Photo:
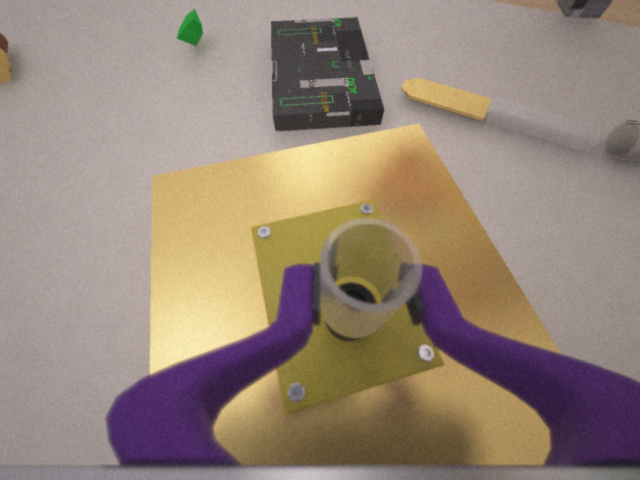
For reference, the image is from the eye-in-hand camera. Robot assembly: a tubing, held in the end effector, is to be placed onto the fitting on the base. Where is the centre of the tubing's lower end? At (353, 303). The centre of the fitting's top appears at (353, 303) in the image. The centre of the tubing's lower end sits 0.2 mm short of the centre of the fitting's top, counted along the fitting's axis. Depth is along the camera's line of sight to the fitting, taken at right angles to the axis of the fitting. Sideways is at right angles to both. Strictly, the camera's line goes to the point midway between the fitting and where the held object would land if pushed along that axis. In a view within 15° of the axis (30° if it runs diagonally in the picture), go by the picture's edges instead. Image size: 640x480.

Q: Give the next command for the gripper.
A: It's lined up and straight, so slide it straight on.
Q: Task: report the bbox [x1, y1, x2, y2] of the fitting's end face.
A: [331, 283, 374, 325]
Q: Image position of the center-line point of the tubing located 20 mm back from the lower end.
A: (361, 283)
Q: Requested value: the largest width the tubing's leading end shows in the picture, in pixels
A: 68 px
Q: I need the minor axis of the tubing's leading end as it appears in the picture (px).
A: 64 px
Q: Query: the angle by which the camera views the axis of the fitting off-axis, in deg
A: 16°
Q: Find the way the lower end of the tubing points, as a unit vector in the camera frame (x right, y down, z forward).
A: [0.00, 0.46, 0.89]
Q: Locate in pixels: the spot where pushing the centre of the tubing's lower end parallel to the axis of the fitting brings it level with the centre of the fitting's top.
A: (353, 303)
